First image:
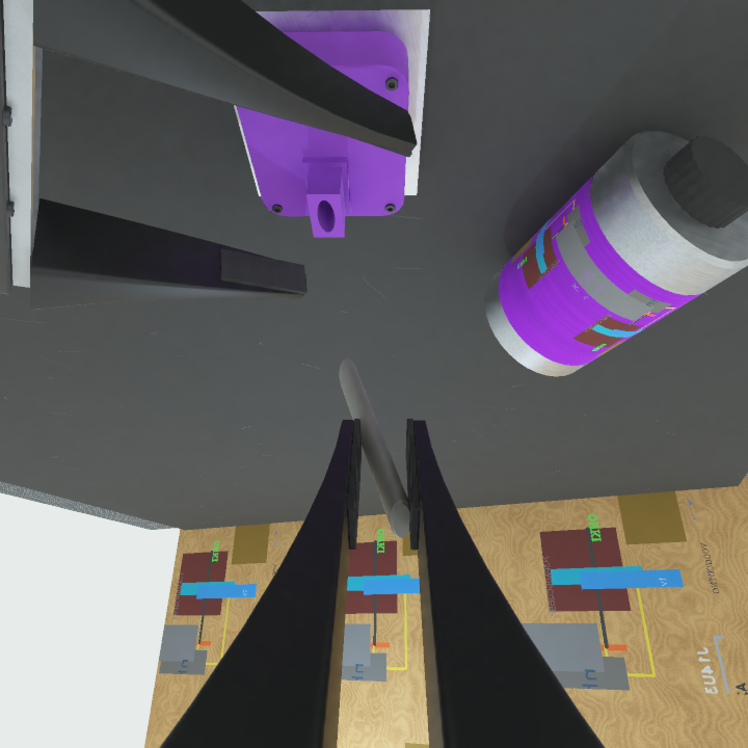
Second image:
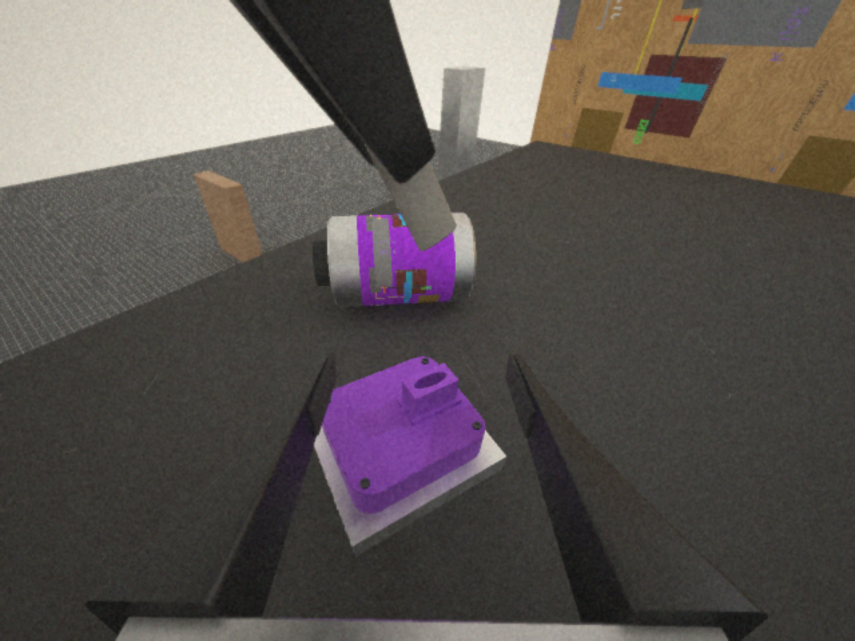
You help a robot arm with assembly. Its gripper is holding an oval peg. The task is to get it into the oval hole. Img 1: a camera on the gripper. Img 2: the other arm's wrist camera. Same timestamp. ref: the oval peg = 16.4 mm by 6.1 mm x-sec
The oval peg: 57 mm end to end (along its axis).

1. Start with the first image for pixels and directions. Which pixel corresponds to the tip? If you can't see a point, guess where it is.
(348, 375)
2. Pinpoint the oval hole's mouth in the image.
(326, 216)
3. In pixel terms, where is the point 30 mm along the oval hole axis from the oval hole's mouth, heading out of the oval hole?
(321, 284)
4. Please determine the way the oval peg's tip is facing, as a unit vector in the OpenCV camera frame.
[-0.27, -0.63, 0.73]
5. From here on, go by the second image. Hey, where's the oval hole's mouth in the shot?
(430, 380)
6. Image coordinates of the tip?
(439, 239)
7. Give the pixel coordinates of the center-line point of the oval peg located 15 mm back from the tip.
(420, 200)
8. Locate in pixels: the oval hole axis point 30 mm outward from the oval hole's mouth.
(434, 328)
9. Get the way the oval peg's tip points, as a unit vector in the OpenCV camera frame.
[0.44, 0.73, 0.53]
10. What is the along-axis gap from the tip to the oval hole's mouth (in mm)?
61.7
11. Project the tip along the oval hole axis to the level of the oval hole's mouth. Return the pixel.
(430, 361)
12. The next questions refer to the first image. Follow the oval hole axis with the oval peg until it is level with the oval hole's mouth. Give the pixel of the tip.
(353, 227)
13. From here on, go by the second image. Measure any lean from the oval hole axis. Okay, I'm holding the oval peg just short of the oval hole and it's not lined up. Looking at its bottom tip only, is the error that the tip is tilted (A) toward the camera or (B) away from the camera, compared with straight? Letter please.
A
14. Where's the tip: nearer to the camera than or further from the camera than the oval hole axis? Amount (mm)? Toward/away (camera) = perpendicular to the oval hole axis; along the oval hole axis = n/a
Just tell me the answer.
11.2 mm further
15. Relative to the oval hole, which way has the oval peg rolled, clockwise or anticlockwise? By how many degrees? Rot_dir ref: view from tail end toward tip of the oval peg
0 degrees
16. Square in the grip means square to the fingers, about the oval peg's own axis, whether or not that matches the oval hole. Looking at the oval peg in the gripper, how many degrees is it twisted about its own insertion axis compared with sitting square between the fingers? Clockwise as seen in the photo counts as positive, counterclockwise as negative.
-3°
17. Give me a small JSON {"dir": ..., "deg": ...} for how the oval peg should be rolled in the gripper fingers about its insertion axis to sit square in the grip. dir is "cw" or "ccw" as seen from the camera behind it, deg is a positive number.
{"dir": "cw", "deg": 3}
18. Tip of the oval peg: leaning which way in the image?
Right
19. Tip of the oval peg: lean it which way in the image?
Left
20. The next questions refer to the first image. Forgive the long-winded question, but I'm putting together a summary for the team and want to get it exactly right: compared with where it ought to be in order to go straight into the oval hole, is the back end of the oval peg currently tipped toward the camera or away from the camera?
Toward
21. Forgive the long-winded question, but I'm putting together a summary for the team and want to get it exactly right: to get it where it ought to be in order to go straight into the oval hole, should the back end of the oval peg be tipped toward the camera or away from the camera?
Away
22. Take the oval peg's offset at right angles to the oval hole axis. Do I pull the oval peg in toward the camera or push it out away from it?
Pull it in toward the camera, 4.8 mm.
